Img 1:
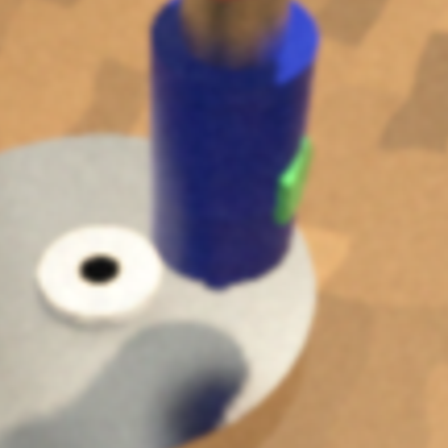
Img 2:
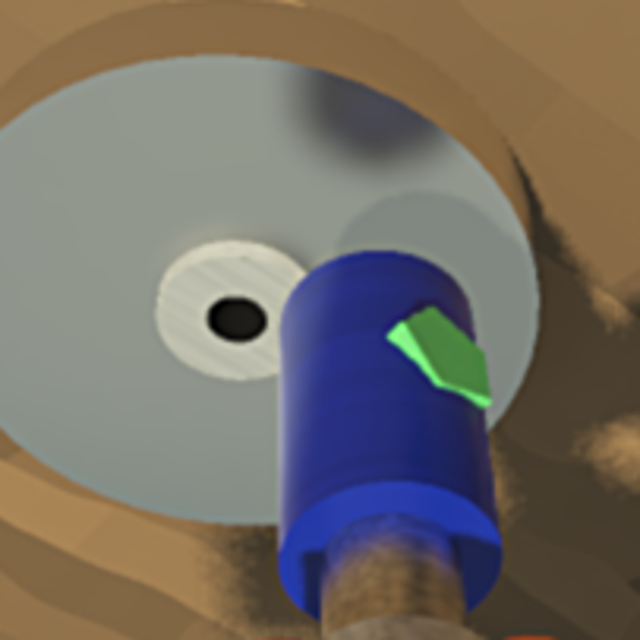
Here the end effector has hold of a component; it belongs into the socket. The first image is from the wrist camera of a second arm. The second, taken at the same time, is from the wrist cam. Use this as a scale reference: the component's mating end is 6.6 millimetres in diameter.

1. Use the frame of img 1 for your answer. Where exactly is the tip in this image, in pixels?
(218, 279)
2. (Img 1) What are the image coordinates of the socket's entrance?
(99, 269)
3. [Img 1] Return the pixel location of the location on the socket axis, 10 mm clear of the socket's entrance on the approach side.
(94, 219)
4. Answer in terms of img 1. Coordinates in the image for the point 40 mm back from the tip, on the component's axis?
(233, 36)
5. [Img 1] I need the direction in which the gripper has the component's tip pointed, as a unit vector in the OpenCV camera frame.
[0.00, 0.57, 0.82]
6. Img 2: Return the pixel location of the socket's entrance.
(237, 319)
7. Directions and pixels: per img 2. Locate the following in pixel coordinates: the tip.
(373, 271)
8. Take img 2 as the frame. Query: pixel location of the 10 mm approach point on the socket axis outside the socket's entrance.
(231, 381)
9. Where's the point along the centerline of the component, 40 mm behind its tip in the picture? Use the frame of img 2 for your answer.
(390, 560)
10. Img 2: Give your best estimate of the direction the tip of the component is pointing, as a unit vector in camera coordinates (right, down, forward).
[-0.06, -0.67, 0.74]
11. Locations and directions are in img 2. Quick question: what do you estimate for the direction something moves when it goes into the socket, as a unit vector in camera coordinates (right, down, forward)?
[-0.01, -0.69, 0.72]
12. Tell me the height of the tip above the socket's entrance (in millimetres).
8 mm
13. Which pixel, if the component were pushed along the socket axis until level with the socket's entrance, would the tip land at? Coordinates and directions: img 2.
(373, 223)
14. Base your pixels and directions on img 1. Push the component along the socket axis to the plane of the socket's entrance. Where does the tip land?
(217, 319)
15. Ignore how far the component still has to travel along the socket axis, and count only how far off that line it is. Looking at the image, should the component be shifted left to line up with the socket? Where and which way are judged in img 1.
Yes
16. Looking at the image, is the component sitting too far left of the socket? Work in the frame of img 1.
No
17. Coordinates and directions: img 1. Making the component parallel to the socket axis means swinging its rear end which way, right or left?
left
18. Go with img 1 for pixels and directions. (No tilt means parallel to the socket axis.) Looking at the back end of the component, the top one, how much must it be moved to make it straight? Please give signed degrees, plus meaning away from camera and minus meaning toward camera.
+2°
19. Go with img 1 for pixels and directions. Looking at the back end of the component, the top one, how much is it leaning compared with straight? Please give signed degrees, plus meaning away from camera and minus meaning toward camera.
-2°
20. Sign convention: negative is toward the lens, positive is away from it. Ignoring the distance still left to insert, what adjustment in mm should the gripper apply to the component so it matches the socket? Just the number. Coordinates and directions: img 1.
11
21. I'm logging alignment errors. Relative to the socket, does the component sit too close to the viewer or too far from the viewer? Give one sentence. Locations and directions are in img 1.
It sits too close to the viewer.
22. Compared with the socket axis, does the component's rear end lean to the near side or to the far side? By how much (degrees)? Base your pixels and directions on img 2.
near side, 2°
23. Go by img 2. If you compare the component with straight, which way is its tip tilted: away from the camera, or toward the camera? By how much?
Away from the camera, 2 degrees
